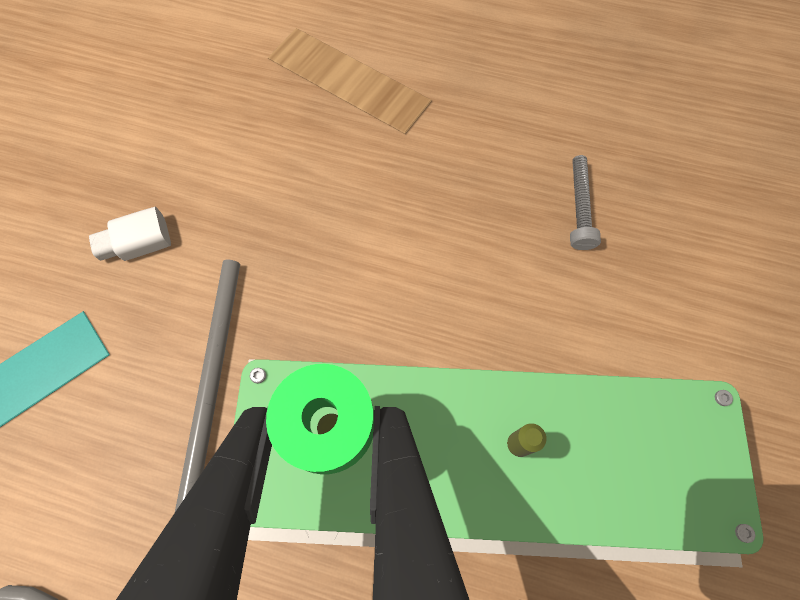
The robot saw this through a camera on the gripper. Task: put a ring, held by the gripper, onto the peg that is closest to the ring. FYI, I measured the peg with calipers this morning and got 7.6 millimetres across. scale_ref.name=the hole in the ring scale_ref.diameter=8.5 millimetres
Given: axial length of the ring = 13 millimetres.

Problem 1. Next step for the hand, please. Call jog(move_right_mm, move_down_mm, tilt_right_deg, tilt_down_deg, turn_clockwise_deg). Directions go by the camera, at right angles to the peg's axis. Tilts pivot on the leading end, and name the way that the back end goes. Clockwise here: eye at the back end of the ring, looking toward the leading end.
jog(-0.2, -0.2, 0, 0, 0)
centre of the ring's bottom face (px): (326, 423)
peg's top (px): (330, 426)
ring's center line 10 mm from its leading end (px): (321, 417)
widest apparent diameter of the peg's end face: 18 px
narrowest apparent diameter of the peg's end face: 17 px
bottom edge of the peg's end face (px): (329, 435)
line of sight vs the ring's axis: 10.7°
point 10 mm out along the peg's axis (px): (325, 421)
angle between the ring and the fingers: 60.8°

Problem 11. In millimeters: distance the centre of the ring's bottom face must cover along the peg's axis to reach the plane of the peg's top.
Hard to tell when looking along the axis: about 0 to 11 mm. A side view would settle it.
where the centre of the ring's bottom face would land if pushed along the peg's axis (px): (330, 427)
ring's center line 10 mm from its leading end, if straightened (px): (321, 417)
